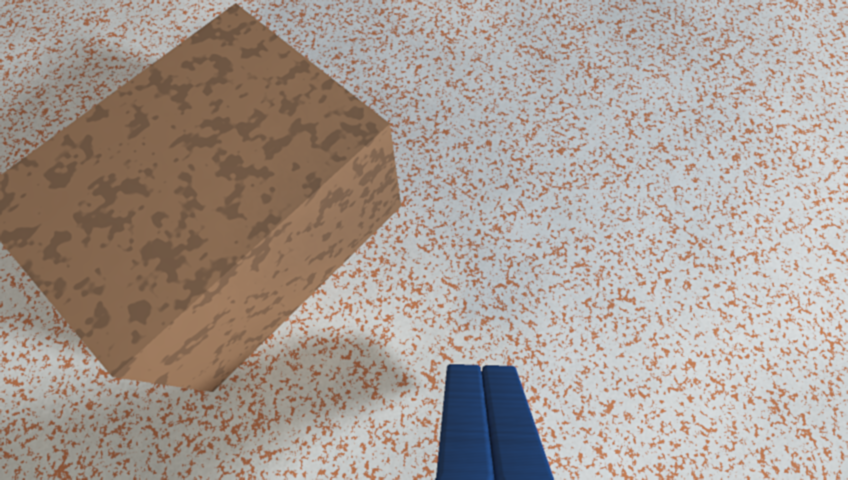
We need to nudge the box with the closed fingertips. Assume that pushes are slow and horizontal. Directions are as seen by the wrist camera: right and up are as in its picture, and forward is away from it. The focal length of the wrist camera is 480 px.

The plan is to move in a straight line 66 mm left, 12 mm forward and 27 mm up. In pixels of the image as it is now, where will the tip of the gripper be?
(190, 255)

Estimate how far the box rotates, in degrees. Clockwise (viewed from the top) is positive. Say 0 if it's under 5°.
34

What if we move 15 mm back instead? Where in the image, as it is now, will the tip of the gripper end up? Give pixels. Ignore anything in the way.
(489, 414)
